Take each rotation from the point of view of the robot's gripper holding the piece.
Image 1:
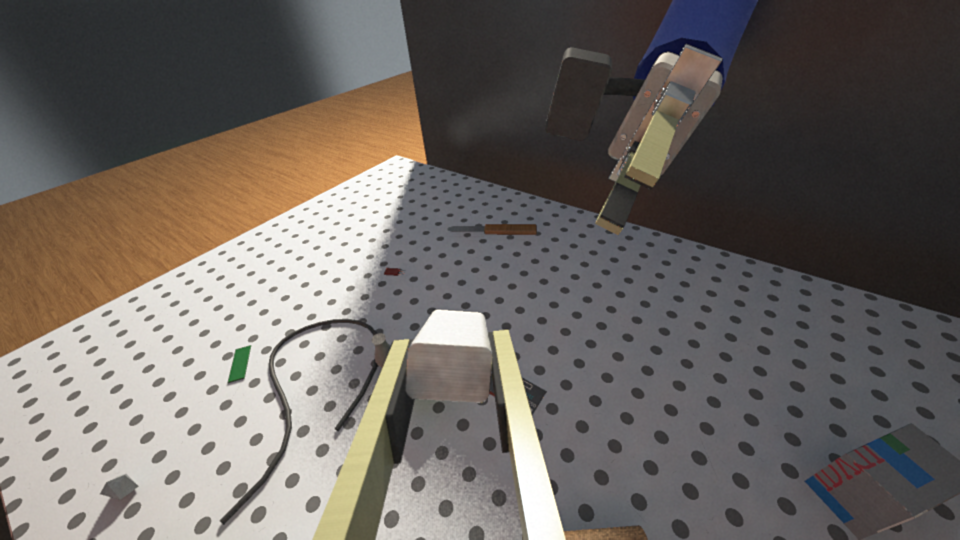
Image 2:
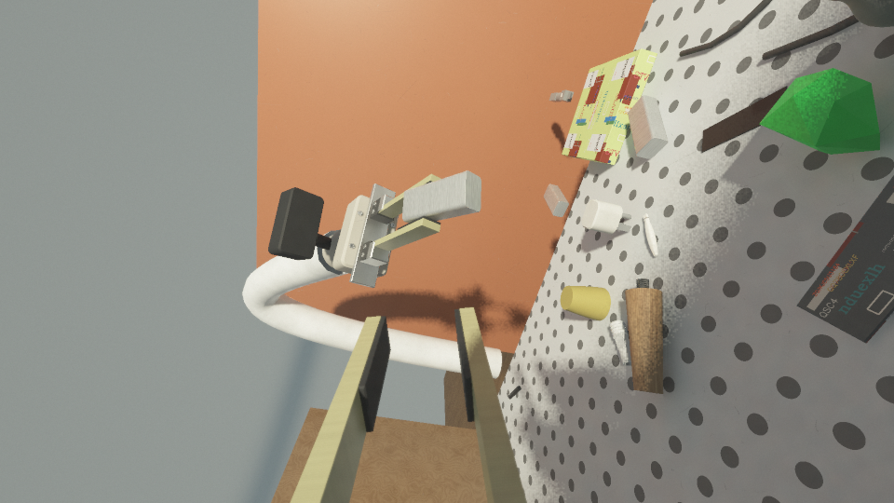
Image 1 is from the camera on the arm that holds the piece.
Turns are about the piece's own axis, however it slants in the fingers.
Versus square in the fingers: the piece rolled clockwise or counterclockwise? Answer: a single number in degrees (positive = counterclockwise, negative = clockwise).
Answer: -9
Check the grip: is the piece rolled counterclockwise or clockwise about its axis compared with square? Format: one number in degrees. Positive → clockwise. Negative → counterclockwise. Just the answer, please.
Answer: 9
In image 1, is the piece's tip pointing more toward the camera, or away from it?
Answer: Away
